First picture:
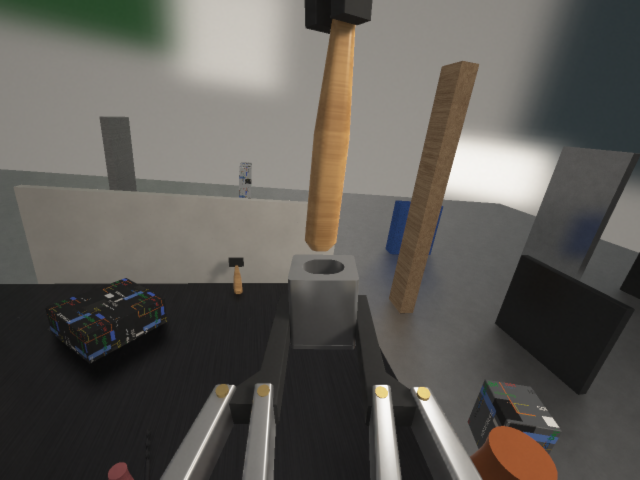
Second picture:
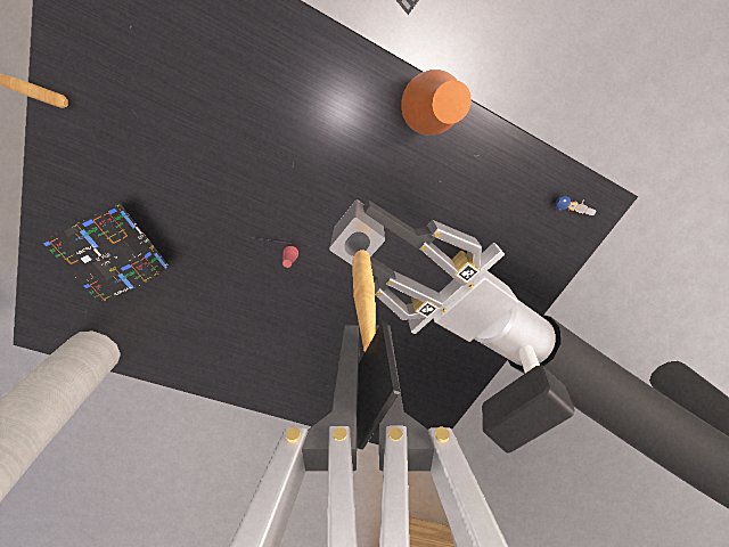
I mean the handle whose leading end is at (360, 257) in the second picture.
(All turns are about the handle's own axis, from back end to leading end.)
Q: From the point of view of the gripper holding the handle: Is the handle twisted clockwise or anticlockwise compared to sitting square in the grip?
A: clockwise

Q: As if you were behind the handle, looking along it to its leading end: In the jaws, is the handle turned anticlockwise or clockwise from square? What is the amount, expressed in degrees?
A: clockwise, 24°
